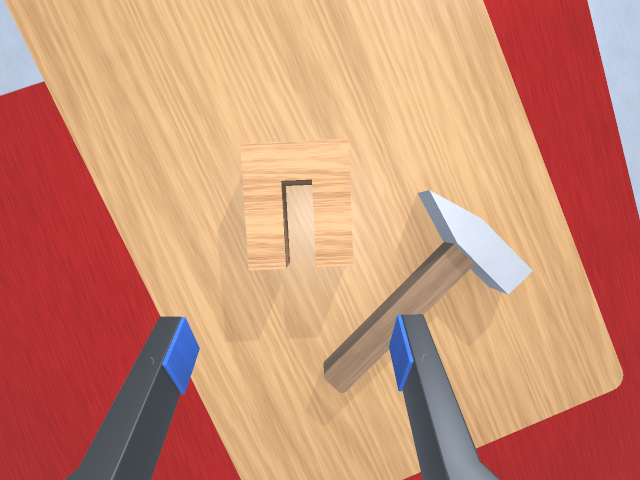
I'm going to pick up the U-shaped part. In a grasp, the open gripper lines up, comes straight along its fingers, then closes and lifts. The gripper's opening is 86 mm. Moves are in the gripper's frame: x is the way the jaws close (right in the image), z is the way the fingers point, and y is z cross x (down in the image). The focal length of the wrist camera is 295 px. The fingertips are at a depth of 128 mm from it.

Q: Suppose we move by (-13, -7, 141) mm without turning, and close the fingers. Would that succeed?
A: No

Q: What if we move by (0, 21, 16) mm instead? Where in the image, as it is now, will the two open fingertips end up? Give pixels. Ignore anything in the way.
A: (214, 329) and (379, 327)

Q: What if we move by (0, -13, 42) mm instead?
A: (212, 246) and (380, 245)

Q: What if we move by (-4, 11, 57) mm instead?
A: (221, 261) and (363, 260)

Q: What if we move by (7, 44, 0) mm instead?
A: (229, 381) and (393, 379)
